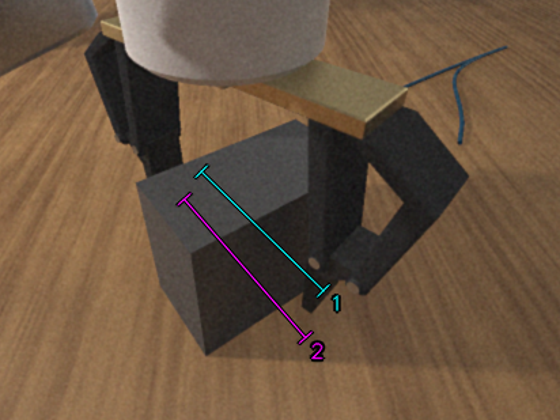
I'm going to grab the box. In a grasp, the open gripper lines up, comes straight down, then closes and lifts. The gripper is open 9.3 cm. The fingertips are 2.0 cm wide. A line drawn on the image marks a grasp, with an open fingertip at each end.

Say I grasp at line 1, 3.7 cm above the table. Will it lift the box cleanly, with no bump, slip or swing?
Yes.
